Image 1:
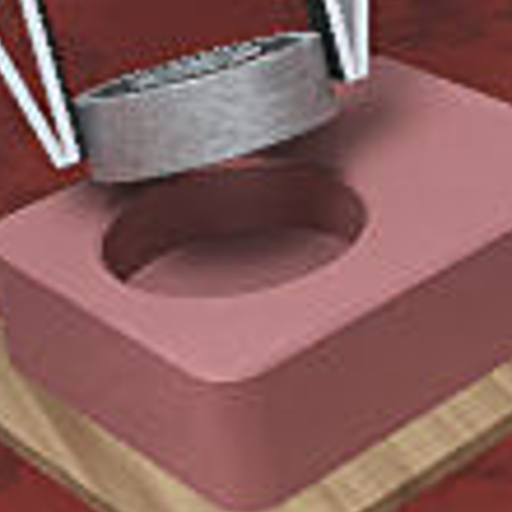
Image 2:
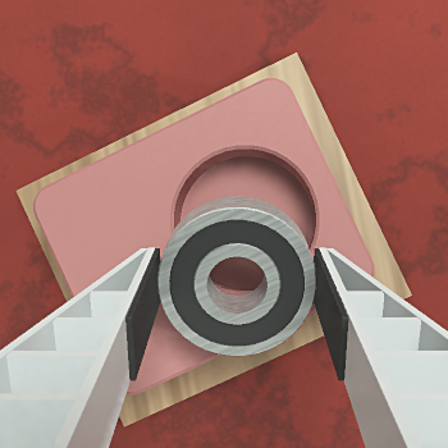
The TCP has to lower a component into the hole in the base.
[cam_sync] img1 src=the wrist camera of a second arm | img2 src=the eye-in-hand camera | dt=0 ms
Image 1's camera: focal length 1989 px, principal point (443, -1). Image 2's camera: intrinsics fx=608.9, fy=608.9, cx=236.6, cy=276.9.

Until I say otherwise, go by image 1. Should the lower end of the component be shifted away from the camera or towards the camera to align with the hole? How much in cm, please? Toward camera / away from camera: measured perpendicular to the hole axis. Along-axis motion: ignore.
towards, 1.28 cm
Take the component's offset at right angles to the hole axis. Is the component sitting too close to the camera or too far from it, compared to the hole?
Too far
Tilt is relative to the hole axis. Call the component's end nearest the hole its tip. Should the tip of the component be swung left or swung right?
It should be swung left.
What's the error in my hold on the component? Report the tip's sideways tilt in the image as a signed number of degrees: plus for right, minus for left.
6°
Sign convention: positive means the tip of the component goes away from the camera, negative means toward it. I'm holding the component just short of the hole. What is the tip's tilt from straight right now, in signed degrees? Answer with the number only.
-19
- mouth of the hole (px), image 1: (233, 223)
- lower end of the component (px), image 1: (217, 142)
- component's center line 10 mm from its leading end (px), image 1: (198, 75)
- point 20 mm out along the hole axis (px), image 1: (212, 94)
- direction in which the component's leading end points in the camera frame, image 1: [0.26, 0.96, 0.09]
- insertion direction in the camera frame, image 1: [0.10, 0.91, 0.40]
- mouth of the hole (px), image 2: (244, 219)
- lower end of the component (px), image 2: (237, 269)
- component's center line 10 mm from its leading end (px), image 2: (237, 283)
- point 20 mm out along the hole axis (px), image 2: (238, 211)
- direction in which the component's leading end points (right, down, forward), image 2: [0.00, -0.34, 0.94]
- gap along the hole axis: 0.64 cm
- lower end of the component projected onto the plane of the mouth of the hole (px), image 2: (238, 269)
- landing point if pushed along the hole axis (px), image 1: (223, 181)
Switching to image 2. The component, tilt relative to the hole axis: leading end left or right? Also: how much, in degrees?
left, 4°
